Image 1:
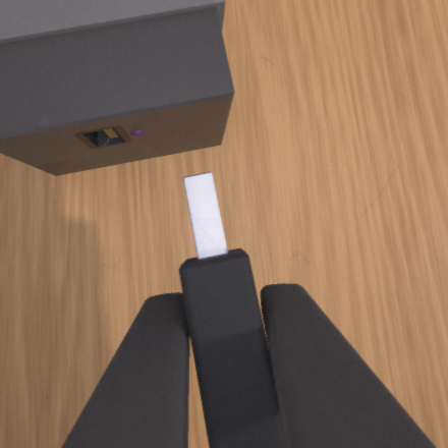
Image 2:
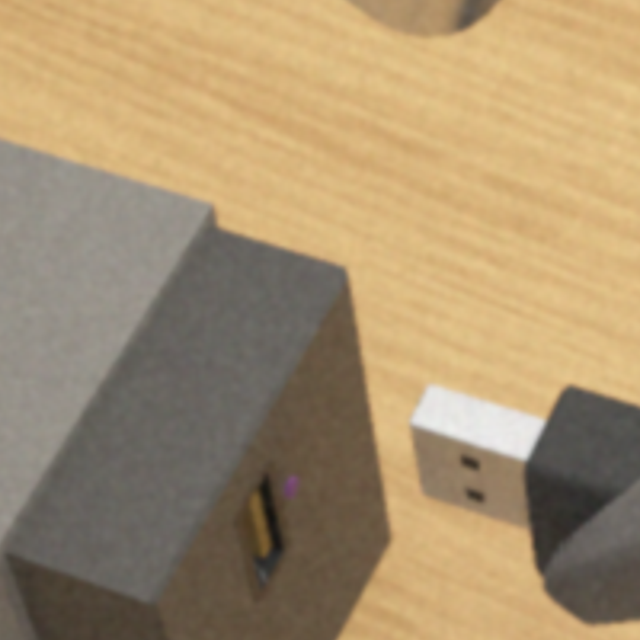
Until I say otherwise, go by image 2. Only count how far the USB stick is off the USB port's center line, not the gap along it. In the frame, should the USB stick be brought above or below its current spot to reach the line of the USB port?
Below
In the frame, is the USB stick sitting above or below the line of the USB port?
Above
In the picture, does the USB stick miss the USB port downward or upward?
It misses upward in the picture.
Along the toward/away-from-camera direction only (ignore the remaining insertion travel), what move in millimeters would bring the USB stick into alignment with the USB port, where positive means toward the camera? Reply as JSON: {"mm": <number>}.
{"mm": 6.5}
